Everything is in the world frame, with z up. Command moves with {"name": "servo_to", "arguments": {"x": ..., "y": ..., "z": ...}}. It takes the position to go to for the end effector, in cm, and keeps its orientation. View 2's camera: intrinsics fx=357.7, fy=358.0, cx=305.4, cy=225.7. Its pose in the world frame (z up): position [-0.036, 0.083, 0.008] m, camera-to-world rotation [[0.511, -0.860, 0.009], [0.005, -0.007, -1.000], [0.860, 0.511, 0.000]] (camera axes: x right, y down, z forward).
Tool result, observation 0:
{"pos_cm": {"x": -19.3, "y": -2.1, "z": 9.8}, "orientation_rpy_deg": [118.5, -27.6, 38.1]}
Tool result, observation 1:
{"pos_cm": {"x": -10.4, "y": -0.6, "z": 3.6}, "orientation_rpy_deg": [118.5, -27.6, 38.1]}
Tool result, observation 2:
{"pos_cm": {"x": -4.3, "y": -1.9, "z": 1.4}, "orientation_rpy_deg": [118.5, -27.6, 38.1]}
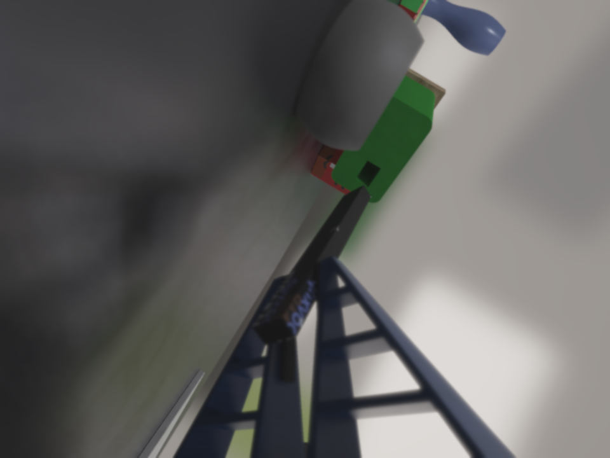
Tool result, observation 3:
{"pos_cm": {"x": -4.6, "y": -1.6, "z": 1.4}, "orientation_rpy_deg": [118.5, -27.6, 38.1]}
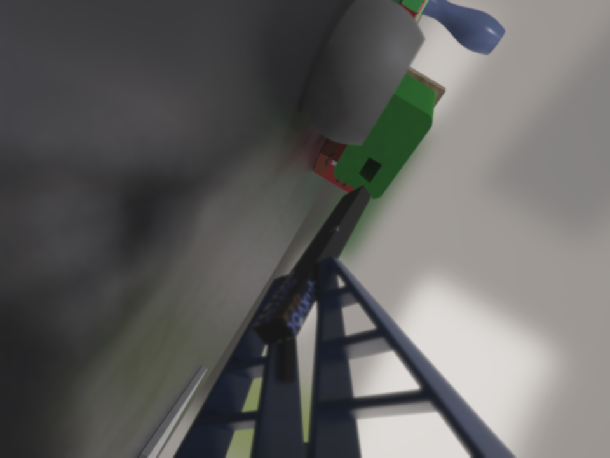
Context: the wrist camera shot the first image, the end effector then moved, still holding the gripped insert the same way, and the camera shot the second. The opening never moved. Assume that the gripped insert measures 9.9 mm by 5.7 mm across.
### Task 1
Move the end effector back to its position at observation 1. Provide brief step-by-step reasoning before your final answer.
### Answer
Now at {"x": -4.6, "y": -1.6, "z": 1.4}
Move by {"x": -5.8, "y": 1.0, "z": 2.2}
x: -4.6 - 5.8 = -10.4
y: -1.6 + 1.0 = -0.6
z: 1.4 + 2.2 = 3.6
=> {"name": "servo_to", "arguments": {"x": -10.4, "y": -0.6, "z": 3.6}}
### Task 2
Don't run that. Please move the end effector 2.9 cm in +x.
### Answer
{"name": "servo_to", "arguments": {"x": -1.7, "y": -1.6, "z": 1.4}}
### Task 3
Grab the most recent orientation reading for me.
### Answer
[118.5, -27.6, 38.1]
